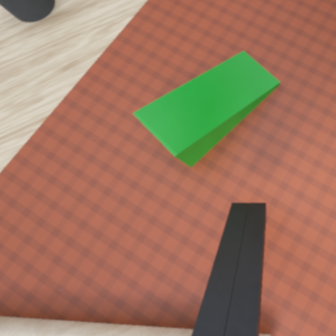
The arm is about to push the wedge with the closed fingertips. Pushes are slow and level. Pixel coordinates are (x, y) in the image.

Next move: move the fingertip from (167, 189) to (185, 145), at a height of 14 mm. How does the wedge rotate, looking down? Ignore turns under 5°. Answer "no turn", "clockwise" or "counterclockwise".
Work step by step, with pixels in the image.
In the image, it goes mostly up.
The center of mass is at (203, 112).
The push's line passes through the center of mass.
Pushing up, through the center of mass, slides it with almost no turn.
Answer: no turn
